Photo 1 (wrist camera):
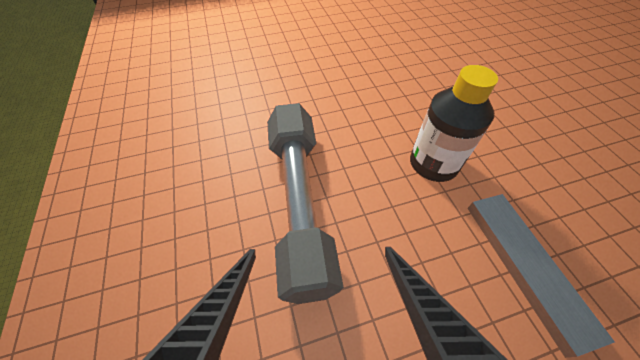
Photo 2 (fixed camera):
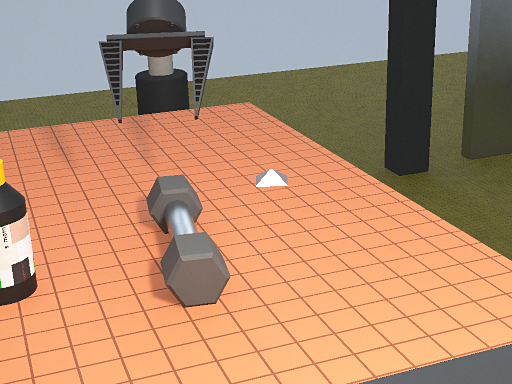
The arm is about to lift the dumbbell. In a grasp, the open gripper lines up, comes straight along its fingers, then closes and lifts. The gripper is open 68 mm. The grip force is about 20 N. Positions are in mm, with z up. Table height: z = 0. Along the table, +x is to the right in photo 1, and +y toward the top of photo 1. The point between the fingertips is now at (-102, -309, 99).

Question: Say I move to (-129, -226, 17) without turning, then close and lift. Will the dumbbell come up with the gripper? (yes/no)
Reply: yes

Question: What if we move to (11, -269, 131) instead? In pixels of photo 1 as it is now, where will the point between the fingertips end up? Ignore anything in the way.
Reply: (541, 154)

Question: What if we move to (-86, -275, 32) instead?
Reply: (341, 242)

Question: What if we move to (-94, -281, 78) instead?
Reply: (333, 223)

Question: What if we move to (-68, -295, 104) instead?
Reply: (383, 225)
